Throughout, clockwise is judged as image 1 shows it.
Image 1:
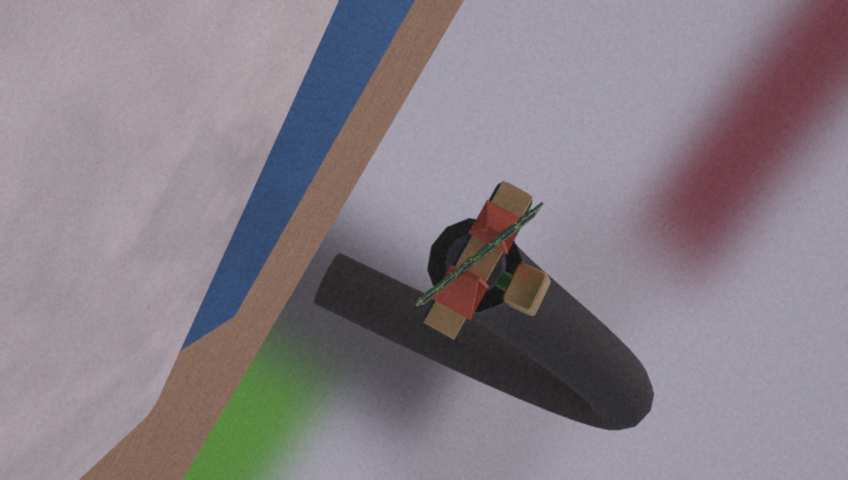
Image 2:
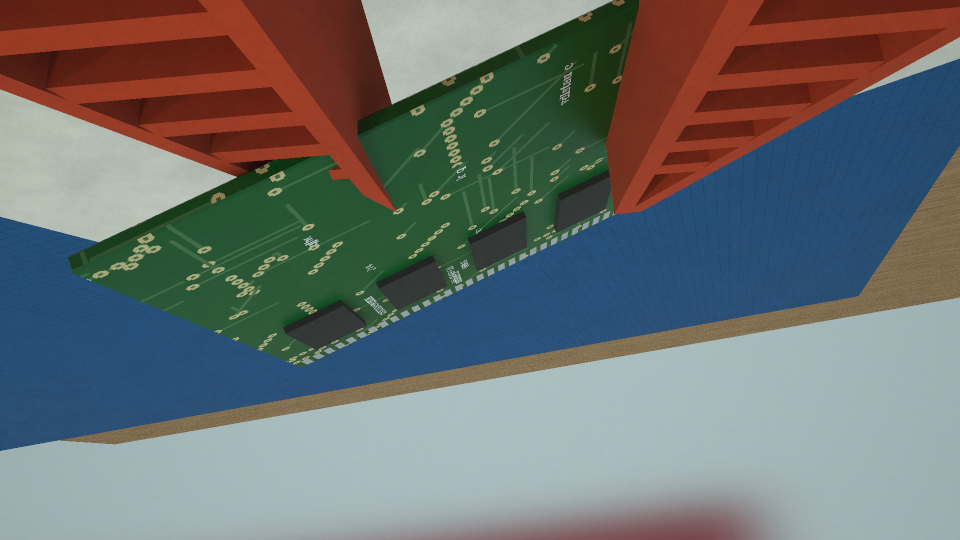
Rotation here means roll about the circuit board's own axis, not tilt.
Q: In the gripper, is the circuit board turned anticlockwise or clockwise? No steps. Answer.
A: Clockwise
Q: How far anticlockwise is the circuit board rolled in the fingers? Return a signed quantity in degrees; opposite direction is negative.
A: -23
